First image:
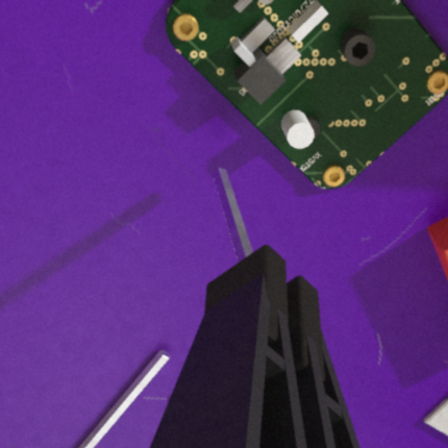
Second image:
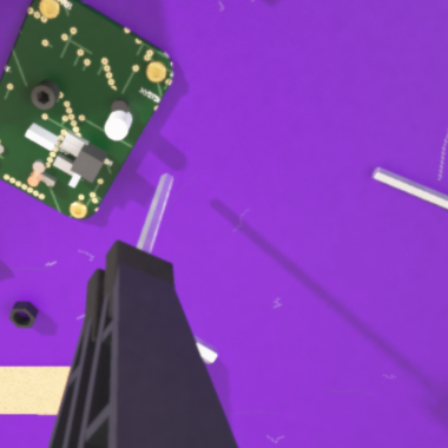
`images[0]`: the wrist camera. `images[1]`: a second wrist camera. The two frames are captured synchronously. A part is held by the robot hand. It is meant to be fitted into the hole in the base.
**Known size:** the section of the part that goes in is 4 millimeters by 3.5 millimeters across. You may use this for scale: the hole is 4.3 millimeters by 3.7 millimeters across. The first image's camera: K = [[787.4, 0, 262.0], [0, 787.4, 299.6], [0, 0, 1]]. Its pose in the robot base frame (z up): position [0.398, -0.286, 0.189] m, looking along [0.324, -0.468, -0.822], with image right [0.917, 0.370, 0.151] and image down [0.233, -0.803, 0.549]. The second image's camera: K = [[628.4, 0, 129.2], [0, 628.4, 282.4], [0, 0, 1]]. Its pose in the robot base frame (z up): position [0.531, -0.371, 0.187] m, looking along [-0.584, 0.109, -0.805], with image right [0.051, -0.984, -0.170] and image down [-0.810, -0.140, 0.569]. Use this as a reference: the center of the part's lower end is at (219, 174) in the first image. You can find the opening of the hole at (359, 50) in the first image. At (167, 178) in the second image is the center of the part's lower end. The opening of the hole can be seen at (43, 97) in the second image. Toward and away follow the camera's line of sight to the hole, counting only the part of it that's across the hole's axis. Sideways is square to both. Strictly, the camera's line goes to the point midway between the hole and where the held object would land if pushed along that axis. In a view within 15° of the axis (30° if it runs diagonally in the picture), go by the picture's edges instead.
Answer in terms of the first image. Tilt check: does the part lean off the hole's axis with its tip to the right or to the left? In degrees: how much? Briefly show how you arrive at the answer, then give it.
Tip at (219, 174)
30 mm back along its center line: (237, 230)
If it were straight, that would be at (234, 232)
The difference has a component of 3.0 px to the right
At about 4.58 px/mm, that's 3.0 / 4.58 = 0.7 mm
Its back end leans asin(0.7 / 30) = 1° that way, so its tip points to the left
Final answer: 1° left
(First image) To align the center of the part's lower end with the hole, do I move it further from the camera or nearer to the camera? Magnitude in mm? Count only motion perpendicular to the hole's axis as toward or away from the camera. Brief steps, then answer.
The first image: tip at (219, 174), hole at (359, 50)
The second image: tip at (167, 178), hole at (43, 97)
Let g be the gap along the axis, d the offset away from the first image's camera, and s the offset to the right in the first image
s ≈ -43.2 mm
In the first image it looks -1.9 mm out along the axis: 0.38 g + 0.89 d + 0.27 s = -1.9
In the second image it looks -7.3 mm out along the axis: 0.43 g - 0.9 d - 0.04 s = -7.3
Solving: g = 1.0 mm, d = 10.5 mm
Final answer: 10.5 mm nearer
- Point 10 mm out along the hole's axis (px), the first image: (371, 63)
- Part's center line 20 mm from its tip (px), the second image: (157, 208)
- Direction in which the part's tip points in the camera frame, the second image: [0.19, -0.56, 0.81]
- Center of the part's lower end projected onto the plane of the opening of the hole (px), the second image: (167, 177)
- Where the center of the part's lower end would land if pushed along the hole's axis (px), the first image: (219, 172)
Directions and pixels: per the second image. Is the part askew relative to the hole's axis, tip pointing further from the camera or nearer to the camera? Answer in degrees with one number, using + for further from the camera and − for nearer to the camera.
0
